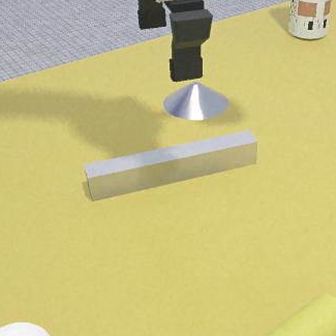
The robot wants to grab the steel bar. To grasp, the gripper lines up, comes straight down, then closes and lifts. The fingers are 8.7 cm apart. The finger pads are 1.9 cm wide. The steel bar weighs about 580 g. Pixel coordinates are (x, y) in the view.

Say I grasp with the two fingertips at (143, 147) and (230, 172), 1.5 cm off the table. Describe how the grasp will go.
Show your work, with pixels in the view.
Way in: clear.
The fingers overlap it by 1.1 cm from their tips.
Width at the pads: 4.2 cm
Once gripped, the pads press on it head-on.
Weight: about 580 g
Center of mass: (174, 164), 1.2 cm horizontally from the middle of where it's gripped
The pads can hold that.
Answer: It's held firmly, and lifts cleanly.
